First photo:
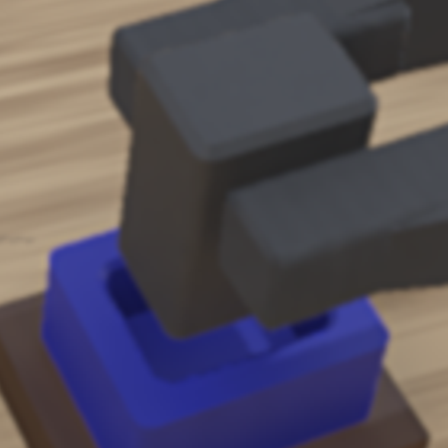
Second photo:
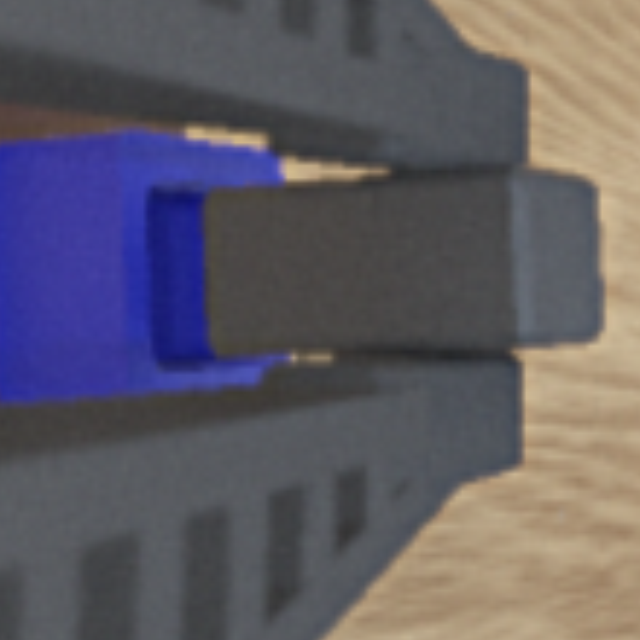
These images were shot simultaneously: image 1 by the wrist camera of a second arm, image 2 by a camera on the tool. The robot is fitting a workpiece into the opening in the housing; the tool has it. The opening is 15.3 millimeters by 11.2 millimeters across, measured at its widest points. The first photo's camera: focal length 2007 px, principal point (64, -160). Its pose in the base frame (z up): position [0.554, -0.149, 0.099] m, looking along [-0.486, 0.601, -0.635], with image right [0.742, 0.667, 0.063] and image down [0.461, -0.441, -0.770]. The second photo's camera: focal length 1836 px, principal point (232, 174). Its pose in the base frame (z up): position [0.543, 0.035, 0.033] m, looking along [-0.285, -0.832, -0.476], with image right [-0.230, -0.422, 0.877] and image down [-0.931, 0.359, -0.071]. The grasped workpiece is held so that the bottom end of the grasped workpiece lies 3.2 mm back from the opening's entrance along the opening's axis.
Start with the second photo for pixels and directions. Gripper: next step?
It's lined up and straight, so guide it straight in.
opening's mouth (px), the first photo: (217, 295)
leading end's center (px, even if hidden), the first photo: (225, 268)
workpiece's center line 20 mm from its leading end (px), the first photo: (258, 88)
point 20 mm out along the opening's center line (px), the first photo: (248, 120)
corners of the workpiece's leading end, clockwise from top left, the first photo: (123, 248), (271, 202), (328, 288), (175, 339)
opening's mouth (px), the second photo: (212, 275)
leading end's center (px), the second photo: (253, 273)
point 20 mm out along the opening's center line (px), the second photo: (499, 260)
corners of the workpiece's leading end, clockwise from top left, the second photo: (200, 199), (296, 207), (301, 340), (206, 346)
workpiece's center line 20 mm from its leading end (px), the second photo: (548, 258)
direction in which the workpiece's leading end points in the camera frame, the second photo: [-0.88, 0.07, 0.48]
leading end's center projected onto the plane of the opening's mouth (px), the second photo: (210, 275)
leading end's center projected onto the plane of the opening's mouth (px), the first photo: (220, 294)
